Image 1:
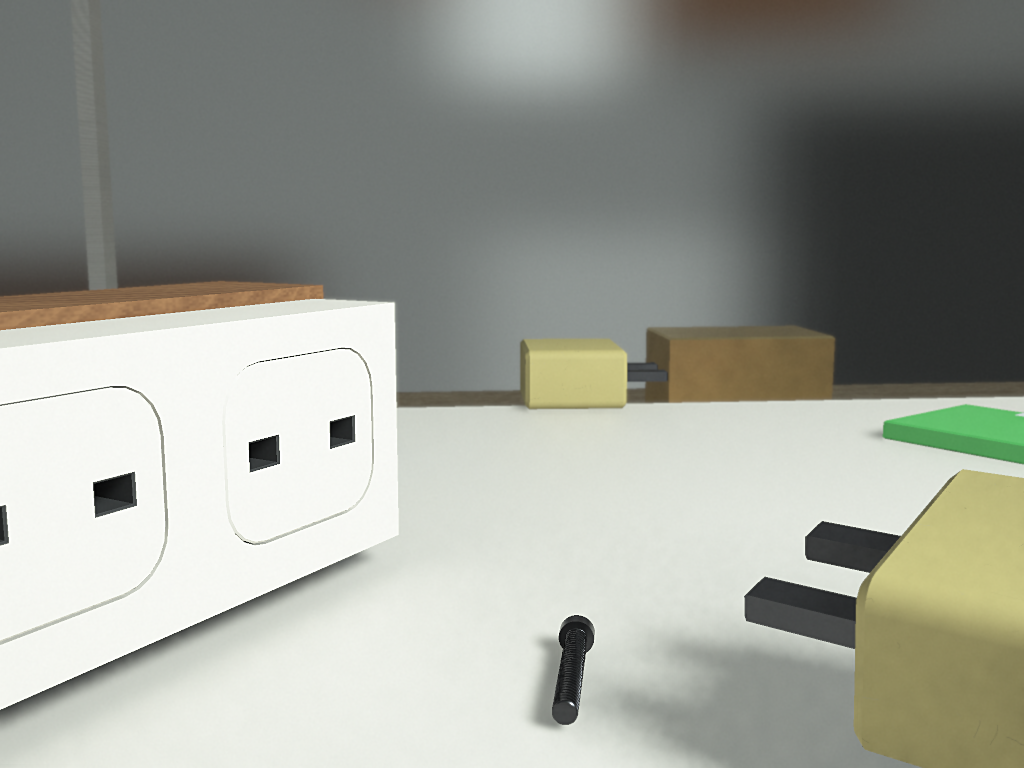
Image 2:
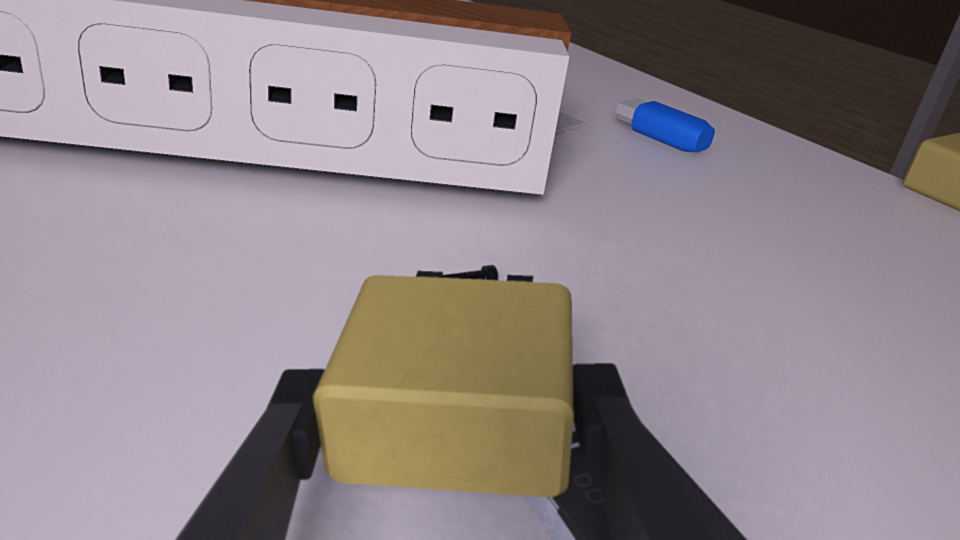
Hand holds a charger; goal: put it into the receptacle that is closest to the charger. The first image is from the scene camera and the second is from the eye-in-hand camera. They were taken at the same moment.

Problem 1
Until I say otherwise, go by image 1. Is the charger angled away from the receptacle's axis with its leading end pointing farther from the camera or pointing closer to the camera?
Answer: farther

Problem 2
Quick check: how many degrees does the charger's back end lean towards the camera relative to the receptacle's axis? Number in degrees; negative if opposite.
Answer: 6

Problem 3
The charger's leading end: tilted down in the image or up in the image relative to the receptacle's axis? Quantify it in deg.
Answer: 3° up

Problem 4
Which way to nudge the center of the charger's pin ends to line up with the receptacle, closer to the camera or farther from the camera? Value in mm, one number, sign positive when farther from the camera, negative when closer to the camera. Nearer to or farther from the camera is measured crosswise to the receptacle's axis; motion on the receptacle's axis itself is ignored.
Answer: -3.1

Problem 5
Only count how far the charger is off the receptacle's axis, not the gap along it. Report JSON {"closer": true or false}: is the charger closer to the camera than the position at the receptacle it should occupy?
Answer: {"closer": false}

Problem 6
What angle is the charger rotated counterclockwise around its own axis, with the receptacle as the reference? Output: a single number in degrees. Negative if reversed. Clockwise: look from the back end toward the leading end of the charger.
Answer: 8

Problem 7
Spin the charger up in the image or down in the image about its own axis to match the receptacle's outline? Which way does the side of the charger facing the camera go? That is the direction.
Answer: up

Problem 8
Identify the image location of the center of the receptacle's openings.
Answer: (305, 442)

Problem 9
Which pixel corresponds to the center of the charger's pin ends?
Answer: (783, 566)

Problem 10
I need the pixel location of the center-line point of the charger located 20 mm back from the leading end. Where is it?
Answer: (923, 597)

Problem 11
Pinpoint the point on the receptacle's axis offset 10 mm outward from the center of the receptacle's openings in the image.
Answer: (347, 447)

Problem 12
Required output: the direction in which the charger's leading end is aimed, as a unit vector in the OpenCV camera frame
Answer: [-0.80, -0.11, 0.59]

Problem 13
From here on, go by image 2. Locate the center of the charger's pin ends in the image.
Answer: (475, 279)

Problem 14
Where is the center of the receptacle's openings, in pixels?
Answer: (473, 117)

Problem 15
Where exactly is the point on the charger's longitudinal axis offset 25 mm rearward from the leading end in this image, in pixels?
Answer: (463, 339)

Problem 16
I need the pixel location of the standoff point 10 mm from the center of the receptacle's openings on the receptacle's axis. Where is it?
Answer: (473, 127)

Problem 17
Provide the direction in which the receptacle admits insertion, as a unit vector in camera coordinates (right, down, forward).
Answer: [-0.02, -0.51, 0.86]

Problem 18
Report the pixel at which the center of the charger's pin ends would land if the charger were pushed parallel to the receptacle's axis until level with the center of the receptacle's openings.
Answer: (471, 142)

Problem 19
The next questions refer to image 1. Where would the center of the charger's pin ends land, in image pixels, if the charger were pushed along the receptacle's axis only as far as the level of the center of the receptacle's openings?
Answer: (308, 488)
